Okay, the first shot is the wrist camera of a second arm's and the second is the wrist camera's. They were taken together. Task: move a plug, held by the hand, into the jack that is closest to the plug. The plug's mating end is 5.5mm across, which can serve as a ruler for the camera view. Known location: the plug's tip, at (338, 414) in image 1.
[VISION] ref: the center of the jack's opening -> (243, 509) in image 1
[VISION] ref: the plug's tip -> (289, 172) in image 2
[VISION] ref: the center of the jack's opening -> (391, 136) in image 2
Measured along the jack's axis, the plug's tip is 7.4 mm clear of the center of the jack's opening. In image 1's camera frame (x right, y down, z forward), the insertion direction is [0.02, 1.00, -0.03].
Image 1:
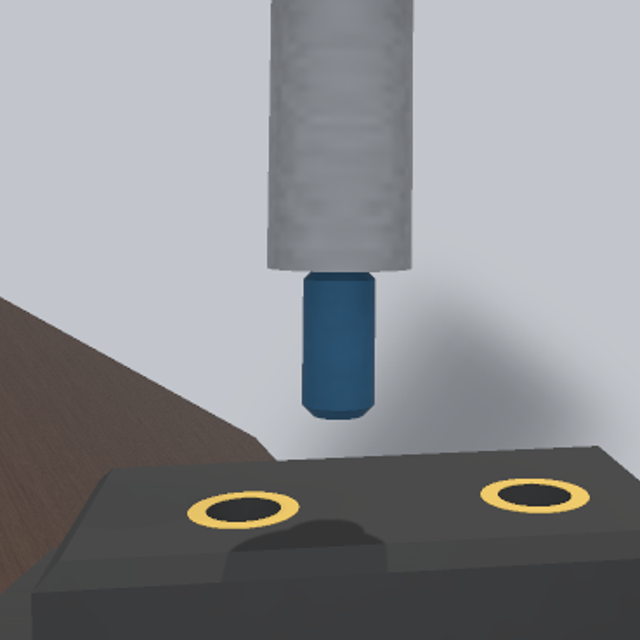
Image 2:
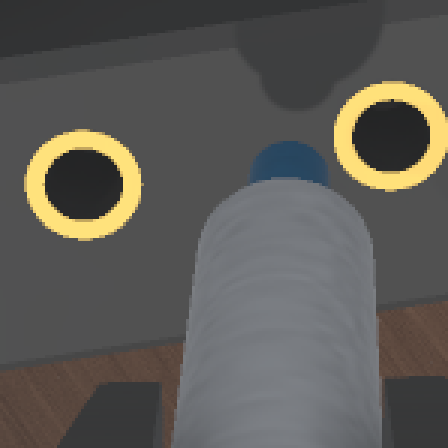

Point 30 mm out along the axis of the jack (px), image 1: (237, 118)
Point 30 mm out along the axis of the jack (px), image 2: (424, 370)
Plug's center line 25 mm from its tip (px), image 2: (279, 397)
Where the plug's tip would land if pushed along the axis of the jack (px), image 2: (288, 125)
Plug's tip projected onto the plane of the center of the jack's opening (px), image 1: (339, 514)
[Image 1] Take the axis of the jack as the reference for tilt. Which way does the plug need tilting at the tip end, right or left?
Right
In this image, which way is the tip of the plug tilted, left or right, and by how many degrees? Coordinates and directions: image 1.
Left, 1.7 degrees
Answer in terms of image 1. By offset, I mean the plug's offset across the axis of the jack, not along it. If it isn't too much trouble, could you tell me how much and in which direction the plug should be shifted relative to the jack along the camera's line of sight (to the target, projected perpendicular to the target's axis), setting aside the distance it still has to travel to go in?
2.1 mm away from the camera
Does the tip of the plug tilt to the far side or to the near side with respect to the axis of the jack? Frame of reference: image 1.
Near side
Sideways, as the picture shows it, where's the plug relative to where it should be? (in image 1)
Too far right
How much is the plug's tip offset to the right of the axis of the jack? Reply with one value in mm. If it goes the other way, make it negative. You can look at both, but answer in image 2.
-7.4
